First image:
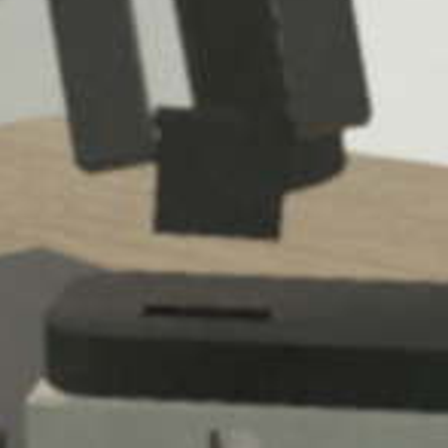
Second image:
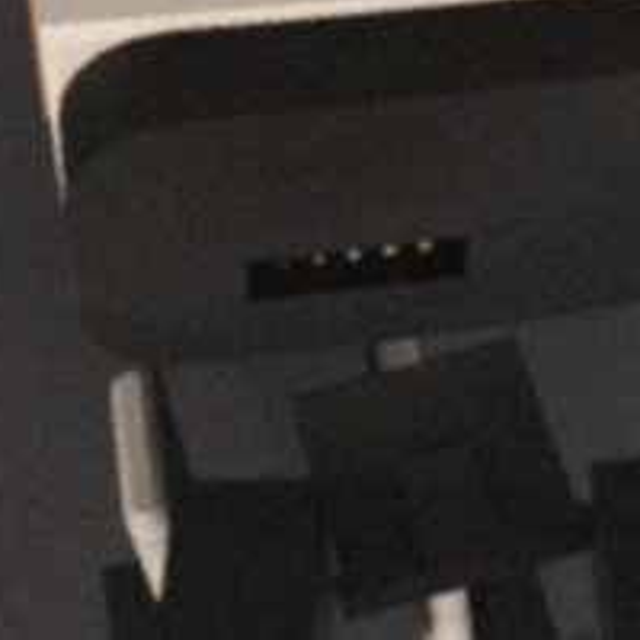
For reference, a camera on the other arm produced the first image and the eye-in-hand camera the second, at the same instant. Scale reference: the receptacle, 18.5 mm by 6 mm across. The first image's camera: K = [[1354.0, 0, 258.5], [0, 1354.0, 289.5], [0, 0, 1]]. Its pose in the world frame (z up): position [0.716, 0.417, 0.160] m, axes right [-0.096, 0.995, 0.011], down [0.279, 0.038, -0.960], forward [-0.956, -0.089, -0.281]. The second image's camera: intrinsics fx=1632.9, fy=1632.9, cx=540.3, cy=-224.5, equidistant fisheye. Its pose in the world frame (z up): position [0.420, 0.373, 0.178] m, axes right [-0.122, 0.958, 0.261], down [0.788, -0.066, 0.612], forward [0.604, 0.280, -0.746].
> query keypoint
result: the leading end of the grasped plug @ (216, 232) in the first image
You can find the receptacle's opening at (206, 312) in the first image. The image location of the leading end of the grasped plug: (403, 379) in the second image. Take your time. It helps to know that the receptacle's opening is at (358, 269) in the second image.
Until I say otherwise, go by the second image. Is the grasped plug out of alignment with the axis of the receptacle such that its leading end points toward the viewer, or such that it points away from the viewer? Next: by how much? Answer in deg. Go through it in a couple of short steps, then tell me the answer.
If it were straight, the grasped plug would be seen about 60° from end-on
It's seen about 66° from end-on
Its tail end leans 66 - 60 = 6° away from the viewer, so its leading end points toward the viewer
So: Toward, 6 deg
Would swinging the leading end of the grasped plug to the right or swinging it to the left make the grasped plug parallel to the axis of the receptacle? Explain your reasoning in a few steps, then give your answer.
Leading end at (403, 379)
10 mm back along its center line: (441, 492)
If it were straight, that would be at (432, 489)
The difference has a component of 8.3 px to the right
At about 13.38 px/mm, that's 8.3 / 13.38 = 0.6 mm
Its tail end leans asin(0.6 / 10) = 3° that way, so its leading end points to the left
So: Right
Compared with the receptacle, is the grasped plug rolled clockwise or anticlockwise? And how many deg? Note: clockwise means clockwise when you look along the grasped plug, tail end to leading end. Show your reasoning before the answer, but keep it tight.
Across its leading end, its midline runs from (291, 408) to (513, 347)
Matched to the receptacle, that would run from (290, 402) to (512, 354)
So it's rolled about 8° anticlockwise
So: Anticlockwise, 8 deg
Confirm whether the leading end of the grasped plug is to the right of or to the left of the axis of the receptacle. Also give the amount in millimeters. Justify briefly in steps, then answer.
Leading end at (403, 379), receptacle at (358, 269)
Gap along the axis ≈ 11.6 mm
Pushed straight in, it lands at (373, 260)
Its miss has a component of 16.8 px to the right
Scale that way ≈ 12.13 px/mm
Offset = 16.8 / 12.13 = 1.4 mm
So: Right, 1.4 mm
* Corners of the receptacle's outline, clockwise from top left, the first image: (146, 304), (272, 309), (269, 321), (139, 316)
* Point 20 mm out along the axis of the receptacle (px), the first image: (206, 175)
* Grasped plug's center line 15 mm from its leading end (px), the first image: (223, 129)
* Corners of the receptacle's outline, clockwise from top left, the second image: (246, 262), (470, 234), (464, 275), (247, 303)
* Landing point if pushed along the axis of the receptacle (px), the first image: (216, 310)
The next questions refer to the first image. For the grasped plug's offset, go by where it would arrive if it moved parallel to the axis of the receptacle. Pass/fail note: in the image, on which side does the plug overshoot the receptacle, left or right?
Right
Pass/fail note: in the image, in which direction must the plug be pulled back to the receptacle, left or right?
Left
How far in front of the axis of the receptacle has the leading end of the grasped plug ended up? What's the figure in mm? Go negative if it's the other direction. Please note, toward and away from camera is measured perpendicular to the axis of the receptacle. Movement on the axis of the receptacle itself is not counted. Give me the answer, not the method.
-0.9
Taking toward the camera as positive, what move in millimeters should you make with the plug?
0.9 mm
